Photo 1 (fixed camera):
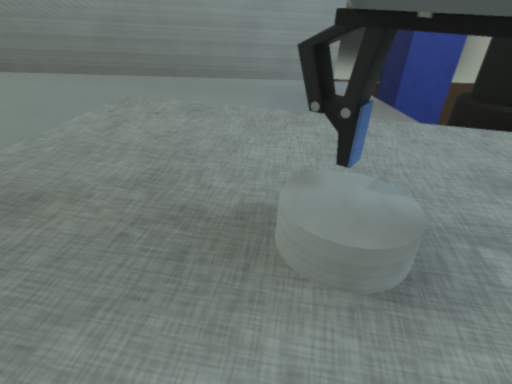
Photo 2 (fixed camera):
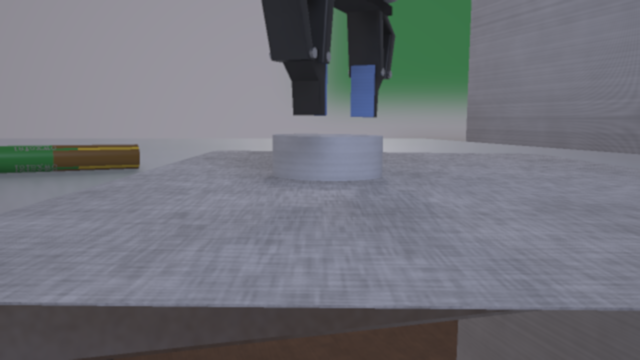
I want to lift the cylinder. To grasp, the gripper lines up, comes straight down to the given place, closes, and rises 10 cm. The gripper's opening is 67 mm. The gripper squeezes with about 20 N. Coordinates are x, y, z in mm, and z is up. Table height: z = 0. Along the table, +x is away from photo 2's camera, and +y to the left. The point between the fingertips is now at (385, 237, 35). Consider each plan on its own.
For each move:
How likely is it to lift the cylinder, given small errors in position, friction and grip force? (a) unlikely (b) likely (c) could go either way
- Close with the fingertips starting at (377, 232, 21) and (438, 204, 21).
c
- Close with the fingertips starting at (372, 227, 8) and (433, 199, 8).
a
